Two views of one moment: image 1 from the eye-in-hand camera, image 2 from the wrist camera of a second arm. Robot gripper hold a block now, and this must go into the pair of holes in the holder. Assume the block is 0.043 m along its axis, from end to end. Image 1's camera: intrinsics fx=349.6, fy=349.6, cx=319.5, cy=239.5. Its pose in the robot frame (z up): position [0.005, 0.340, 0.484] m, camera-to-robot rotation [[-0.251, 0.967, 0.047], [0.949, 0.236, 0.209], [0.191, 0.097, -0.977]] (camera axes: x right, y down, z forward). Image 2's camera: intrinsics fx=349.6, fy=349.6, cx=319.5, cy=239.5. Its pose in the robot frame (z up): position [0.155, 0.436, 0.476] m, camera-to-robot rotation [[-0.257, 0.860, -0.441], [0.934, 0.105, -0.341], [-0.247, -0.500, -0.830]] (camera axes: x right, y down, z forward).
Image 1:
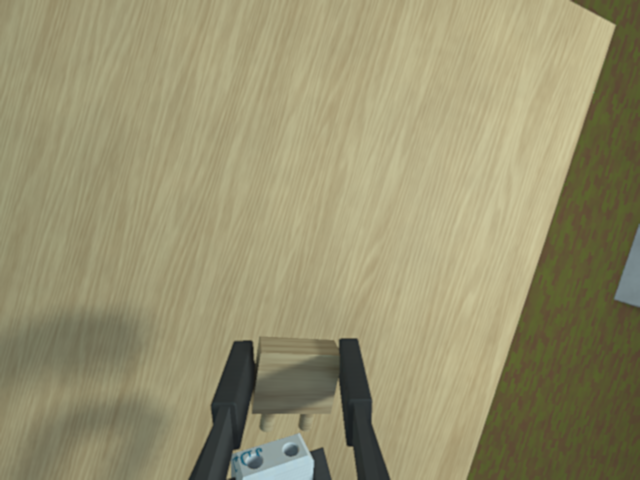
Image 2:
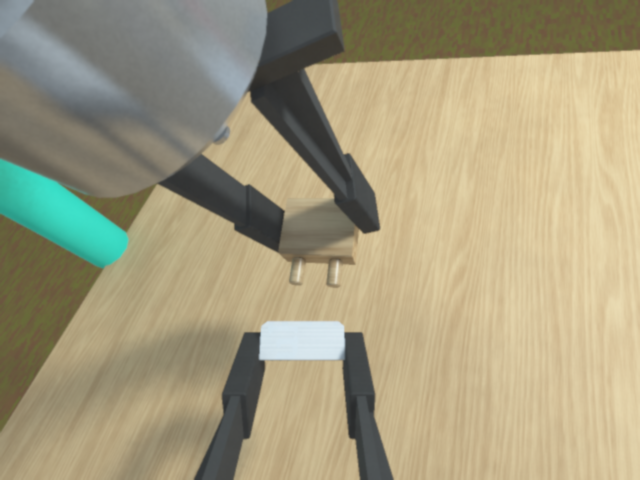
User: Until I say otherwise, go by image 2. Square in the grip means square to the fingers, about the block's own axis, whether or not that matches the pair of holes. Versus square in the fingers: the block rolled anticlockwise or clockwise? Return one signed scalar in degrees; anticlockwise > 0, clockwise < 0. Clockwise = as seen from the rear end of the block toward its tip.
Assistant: 11

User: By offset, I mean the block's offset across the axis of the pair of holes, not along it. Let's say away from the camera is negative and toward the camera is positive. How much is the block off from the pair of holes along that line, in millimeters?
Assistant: +2.9 mm

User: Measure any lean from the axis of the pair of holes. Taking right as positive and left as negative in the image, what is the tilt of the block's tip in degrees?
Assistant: -7°

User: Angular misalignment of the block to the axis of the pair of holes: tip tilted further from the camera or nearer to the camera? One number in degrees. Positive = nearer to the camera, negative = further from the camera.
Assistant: 0

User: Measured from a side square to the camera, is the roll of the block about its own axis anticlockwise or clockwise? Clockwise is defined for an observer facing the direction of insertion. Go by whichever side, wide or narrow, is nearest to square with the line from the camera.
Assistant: Clockwise

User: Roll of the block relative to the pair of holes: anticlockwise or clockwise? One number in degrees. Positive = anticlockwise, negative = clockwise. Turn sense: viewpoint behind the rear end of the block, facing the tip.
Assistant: -13
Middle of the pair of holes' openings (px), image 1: (273, 455)
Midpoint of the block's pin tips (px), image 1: (285, 427)
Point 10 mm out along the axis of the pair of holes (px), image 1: (273, 438)
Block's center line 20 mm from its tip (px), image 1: (292, 390)
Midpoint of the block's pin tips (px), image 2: (314, 285)
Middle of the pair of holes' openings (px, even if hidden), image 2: (303, 323)
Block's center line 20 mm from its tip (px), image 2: (319, 245)
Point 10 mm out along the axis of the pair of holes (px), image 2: (304, 301)
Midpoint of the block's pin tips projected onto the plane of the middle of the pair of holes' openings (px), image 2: (314, 322)
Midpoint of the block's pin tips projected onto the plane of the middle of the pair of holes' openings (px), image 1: (284, 456)

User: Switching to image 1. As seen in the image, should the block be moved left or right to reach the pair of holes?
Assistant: Left

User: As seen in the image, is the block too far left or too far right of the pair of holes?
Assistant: Too far right
